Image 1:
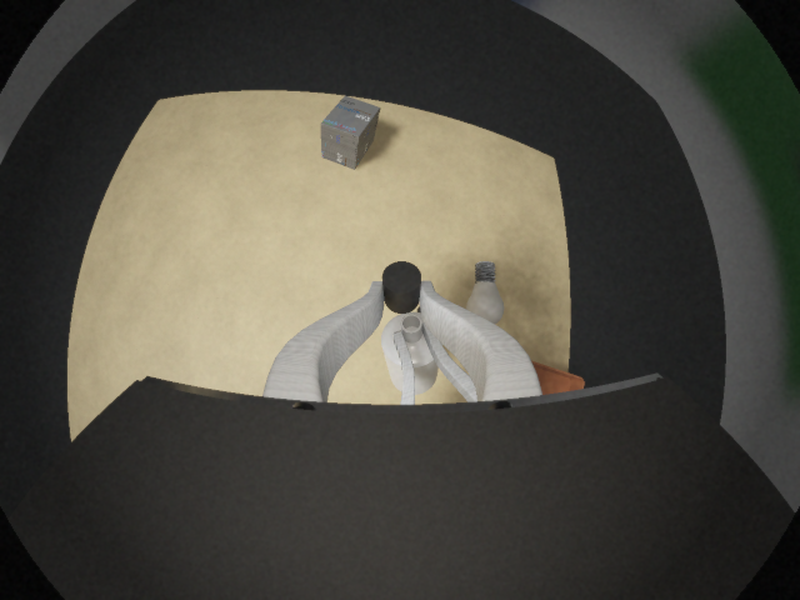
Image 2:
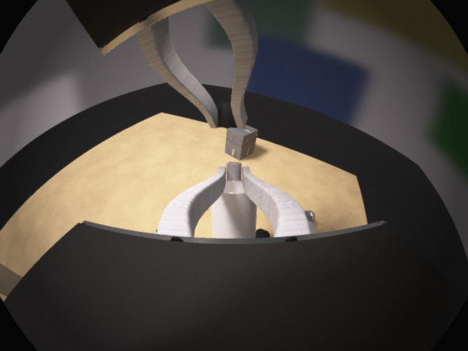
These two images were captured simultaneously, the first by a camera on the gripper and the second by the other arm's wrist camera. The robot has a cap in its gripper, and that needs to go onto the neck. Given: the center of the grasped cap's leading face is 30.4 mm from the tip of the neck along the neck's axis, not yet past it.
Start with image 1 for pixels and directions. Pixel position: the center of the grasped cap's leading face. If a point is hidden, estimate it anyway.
x=401, y=298
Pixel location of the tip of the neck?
x=411, y=323
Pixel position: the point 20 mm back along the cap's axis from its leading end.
x=401, y=276
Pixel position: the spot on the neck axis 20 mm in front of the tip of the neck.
x=410, y=305
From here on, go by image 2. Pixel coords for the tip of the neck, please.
x=234, y=162
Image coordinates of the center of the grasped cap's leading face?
x=228, y=127
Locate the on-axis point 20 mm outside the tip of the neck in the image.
x=234, y=139
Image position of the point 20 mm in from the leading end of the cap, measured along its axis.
x=229, y=104
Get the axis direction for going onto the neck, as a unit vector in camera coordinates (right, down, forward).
[0.00, 0.98, 0.21]
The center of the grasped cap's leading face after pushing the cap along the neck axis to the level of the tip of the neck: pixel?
x=228, y=162
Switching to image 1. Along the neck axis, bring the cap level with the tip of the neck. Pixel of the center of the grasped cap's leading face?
x=404, y=326
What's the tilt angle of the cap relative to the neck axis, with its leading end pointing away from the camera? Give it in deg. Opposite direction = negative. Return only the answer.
4
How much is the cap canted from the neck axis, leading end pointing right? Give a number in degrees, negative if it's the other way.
-3
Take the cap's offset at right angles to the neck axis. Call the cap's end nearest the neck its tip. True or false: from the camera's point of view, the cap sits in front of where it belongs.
True
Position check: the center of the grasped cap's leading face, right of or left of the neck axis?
Left
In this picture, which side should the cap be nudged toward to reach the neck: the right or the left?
It should be nudged toward the right.
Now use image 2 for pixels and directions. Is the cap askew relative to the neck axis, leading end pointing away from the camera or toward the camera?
Away
